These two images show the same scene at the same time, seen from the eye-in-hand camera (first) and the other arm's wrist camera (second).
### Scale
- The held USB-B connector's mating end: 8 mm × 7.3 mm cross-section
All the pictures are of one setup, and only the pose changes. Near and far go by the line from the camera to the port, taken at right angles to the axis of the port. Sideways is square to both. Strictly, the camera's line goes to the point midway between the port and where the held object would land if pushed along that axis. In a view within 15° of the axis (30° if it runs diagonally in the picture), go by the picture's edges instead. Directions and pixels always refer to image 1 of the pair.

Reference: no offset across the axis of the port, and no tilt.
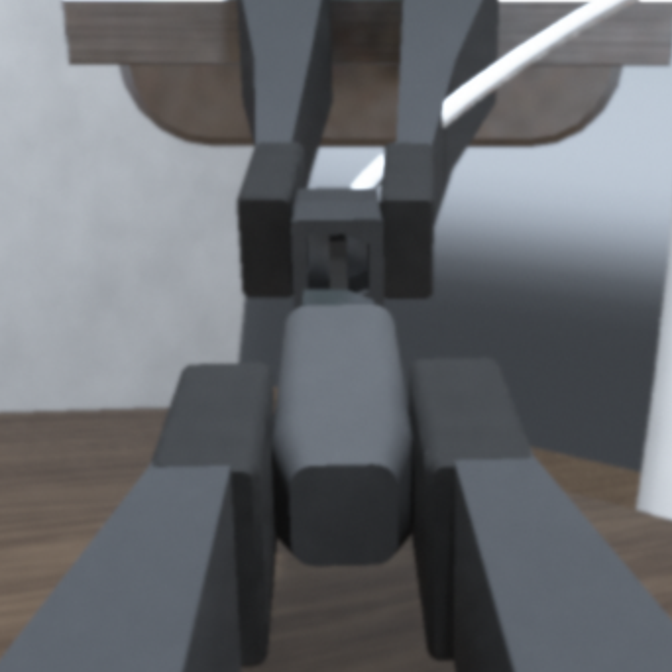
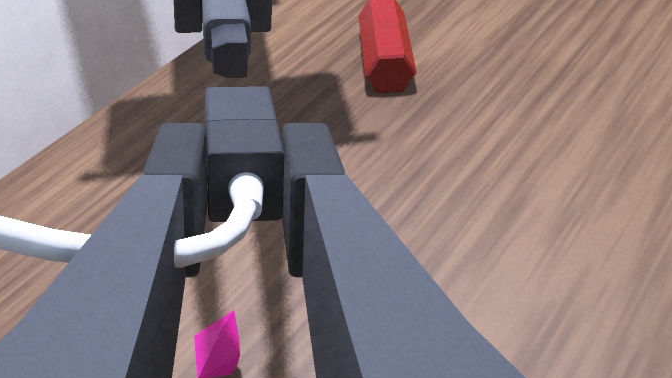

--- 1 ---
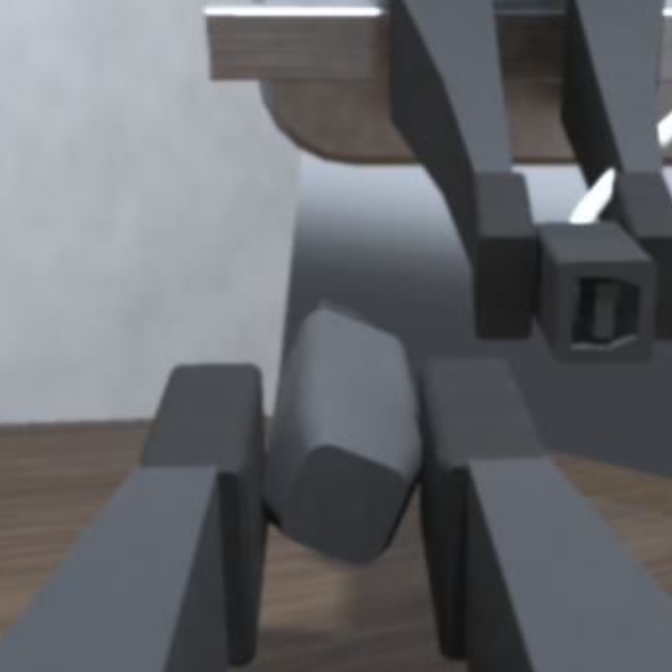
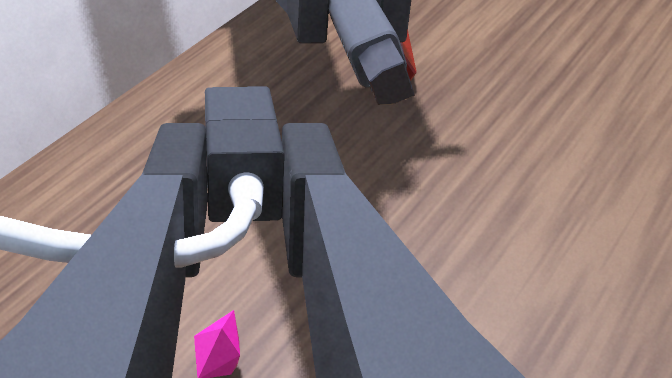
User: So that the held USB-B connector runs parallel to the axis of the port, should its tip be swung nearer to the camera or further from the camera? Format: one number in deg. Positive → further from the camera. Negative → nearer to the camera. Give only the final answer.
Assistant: -2.9
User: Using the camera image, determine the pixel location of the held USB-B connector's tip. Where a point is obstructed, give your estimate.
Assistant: (340,345)
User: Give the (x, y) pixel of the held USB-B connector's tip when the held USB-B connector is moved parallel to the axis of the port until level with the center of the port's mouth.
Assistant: (339,316)
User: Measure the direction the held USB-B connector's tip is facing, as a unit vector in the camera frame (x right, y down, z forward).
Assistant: [-0.04, -0.31, 0.95]
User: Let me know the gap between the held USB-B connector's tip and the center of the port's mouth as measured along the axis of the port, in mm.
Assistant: 13 mm

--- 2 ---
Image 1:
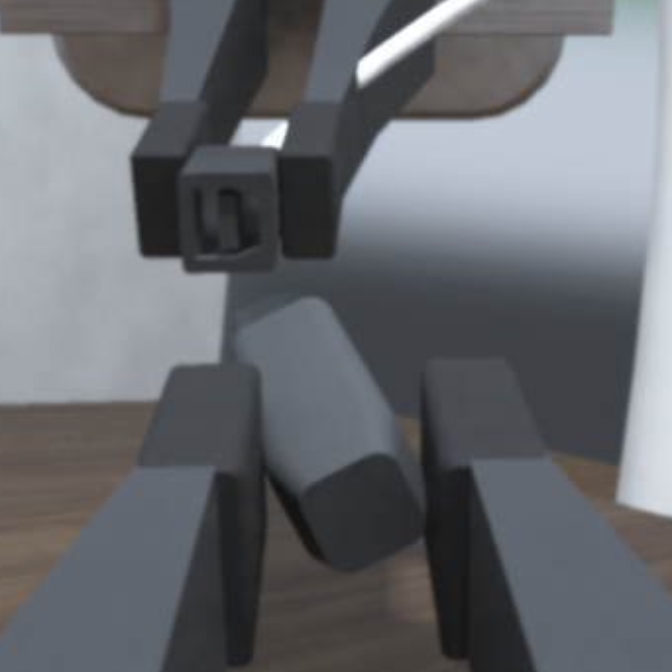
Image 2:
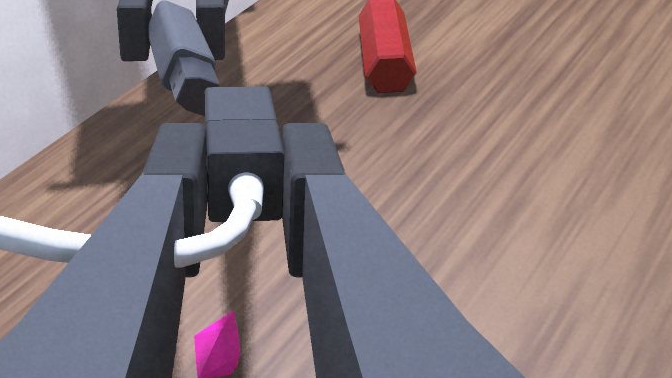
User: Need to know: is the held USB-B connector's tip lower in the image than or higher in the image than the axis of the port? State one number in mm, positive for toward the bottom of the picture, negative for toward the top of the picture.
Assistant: +6
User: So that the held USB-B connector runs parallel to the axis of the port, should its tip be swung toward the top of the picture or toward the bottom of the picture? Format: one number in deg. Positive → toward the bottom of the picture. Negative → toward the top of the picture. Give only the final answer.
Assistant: -0.3
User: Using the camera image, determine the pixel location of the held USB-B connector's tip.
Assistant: (282,329)
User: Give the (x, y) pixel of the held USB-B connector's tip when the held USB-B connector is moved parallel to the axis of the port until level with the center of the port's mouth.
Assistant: (288,276)
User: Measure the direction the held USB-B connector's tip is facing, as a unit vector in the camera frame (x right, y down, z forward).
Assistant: [-0.18, -0.35, 0.92]
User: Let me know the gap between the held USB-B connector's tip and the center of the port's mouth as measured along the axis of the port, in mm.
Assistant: 25 mm
